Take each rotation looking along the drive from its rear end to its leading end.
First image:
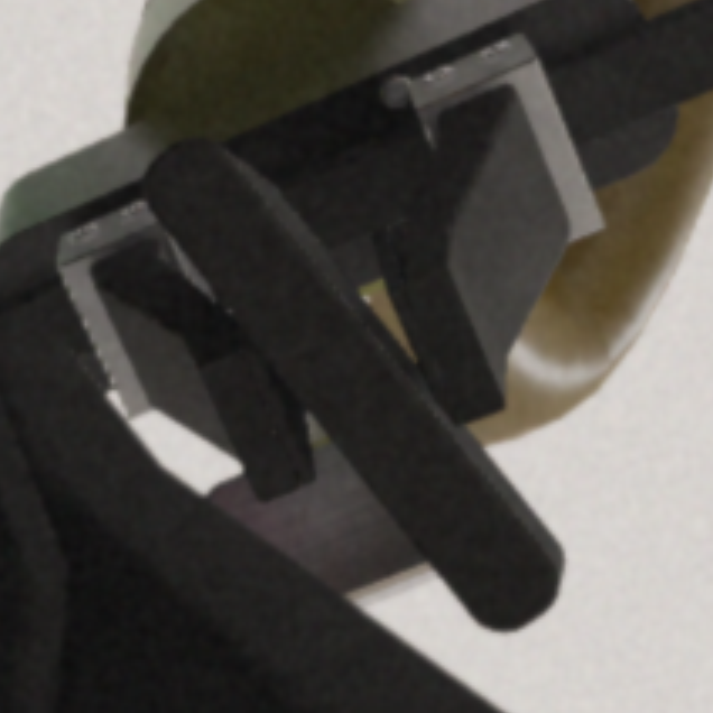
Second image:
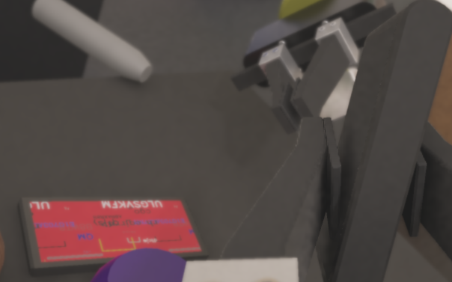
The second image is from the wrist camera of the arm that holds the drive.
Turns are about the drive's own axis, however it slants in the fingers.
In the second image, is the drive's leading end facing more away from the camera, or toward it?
away
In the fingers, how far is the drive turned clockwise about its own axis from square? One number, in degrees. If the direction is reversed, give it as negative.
16
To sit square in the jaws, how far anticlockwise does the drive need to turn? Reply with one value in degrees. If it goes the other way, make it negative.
16
